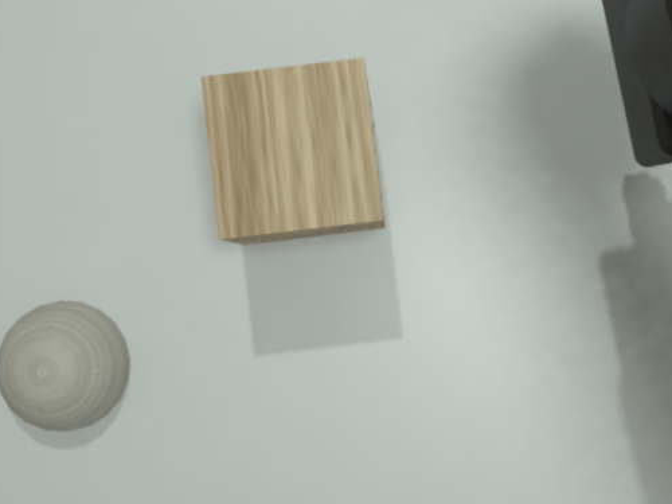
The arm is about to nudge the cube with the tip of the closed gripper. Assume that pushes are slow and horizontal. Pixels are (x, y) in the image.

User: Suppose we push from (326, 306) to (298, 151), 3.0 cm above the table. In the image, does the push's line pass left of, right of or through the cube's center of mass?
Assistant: Through it

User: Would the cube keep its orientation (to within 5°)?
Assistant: Yes
